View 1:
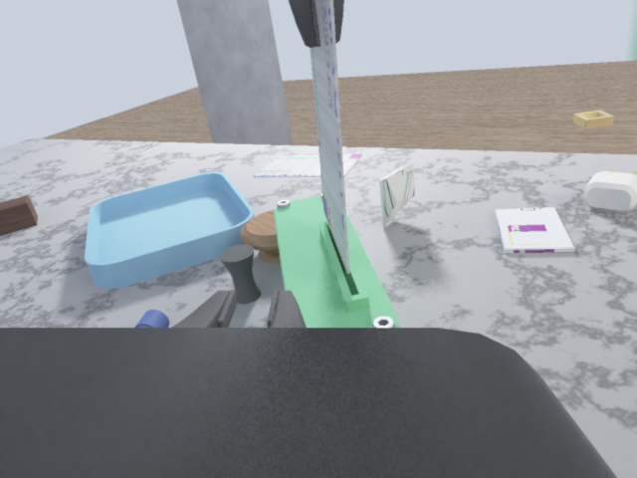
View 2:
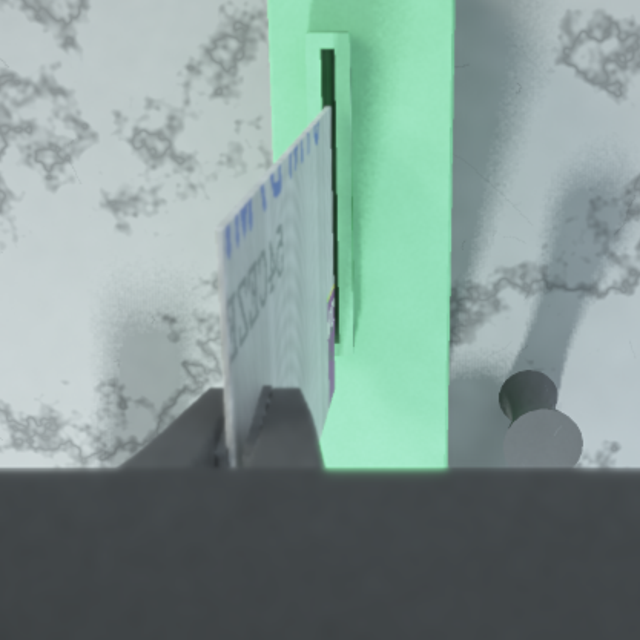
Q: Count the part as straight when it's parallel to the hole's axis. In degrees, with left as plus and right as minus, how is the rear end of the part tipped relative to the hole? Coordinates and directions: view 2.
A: +4°
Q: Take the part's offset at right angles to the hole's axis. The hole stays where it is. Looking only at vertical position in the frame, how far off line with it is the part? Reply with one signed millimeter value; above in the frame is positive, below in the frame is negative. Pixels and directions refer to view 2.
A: -9.1 mm
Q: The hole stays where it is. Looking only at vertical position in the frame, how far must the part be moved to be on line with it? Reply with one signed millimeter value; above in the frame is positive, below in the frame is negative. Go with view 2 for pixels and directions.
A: +9.1 mm
